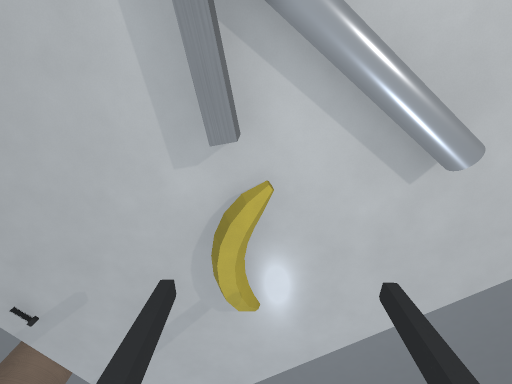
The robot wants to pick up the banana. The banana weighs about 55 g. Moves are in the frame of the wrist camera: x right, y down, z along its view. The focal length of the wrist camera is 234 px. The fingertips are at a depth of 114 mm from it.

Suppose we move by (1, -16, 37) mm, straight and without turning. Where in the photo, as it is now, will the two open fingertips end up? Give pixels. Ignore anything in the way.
(195, 239) and (351, 241)

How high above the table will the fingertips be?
49 mm

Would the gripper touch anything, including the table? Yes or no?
No

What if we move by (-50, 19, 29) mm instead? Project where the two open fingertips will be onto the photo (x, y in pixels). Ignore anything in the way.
(110, 298) and (273, 301)

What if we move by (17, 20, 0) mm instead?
(209, 327) and (415, 330)
